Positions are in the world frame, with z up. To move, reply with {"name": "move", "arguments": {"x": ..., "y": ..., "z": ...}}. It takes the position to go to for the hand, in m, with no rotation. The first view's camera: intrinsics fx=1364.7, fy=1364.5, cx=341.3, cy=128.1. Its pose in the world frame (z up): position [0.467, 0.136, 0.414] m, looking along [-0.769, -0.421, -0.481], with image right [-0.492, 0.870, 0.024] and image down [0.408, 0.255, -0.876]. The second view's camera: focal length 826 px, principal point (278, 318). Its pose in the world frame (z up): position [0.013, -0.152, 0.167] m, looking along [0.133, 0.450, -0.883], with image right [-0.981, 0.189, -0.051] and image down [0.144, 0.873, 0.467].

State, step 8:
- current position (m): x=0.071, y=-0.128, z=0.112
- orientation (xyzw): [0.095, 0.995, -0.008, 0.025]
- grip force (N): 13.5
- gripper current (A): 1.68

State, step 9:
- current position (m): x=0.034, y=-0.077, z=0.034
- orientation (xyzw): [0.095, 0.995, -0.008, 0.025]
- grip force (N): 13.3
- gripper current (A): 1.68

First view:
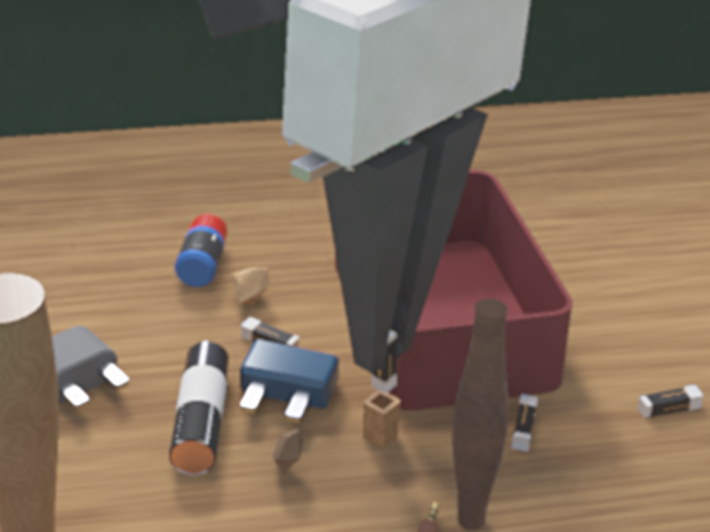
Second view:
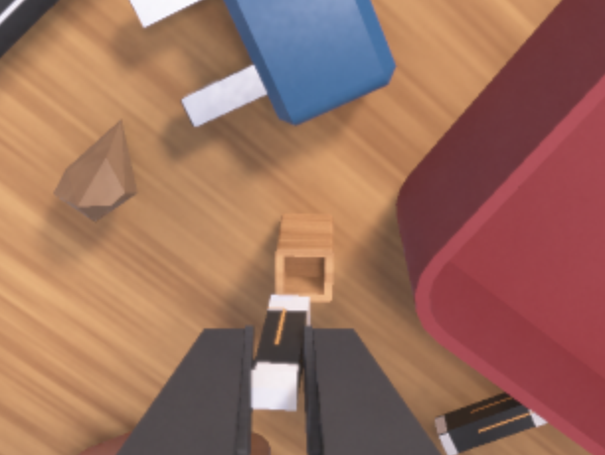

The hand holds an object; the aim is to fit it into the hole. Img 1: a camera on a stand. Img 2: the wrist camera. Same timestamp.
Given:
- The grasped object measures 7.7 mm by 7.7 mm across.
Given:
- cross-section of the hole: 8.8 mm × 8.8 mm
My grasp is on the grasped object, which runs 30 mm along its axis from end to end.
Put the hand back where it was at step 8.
{"name": "move", "arguments": {"x": 0.071, "y": -0.128, "z": 0.112}}
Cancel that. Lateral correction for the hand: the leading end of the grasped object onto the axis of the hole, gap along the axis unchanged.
{"name": "move", "arguments": {"x": 0.031, "y": -0.079, "z": 0.034}}
